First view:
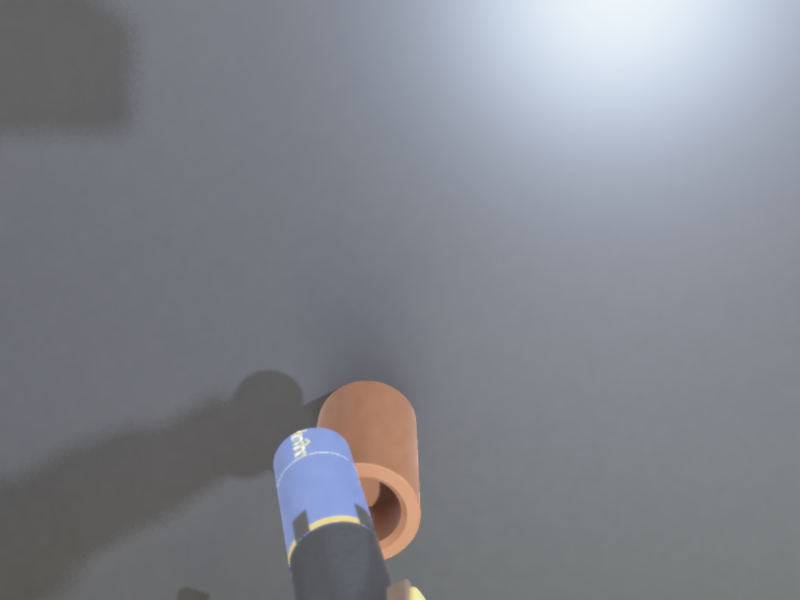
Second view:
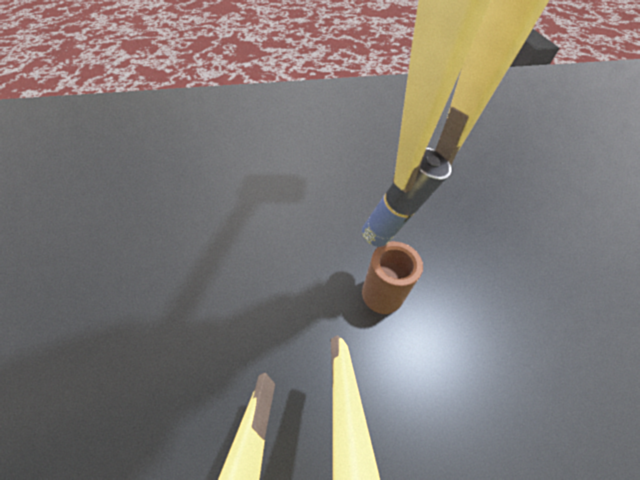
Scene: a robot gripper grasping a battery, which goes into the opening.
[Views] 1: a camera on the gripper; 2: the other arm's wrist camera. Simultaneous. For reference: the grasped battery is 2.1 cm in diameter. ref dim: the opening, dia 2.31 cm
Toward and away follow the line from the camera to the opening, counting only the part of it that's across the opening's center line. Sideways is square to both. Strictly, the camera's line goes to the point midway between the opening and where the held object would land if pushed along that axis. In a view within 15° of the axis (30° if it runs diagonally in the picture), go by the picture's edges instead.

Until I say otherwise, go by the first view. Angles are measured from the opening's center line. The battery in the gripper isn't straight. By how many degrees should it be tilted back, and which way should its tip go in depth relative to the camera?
2°, tip away from the camera
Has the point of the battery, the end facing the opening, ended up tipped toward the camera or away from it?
Toward the camera
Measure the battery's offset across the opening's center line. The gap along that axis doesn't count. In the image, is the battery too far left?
Yes
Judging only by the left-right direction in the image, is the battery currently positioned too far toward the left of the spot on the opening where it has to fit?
Yes
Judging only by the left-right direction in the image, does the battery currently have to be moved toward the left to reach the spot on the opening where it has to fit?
No
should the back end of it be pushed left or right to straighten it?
left
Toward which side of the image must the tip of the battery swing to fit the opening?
Right
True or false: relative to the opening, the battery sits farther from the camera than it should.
False
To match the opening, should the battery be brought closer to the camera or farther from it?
Farther
